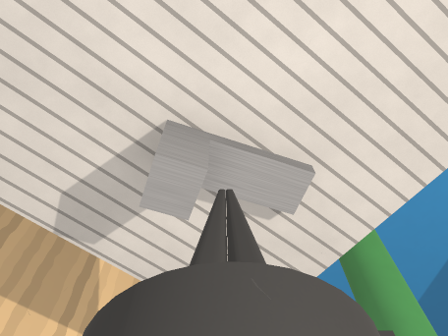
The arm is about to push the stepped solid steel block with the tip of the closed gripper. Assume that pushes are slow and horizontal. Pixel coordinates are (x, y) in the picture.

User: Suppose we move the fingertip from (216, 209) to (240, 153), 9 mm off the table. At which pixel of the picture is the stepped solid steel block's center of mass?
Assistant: (205, 170)

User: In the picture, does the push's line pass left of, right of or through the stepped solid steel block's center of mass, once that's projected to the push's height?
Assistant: Right of it

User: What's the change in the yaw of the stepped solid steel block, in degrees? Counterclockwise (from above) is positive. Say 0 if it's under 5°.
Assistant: 46
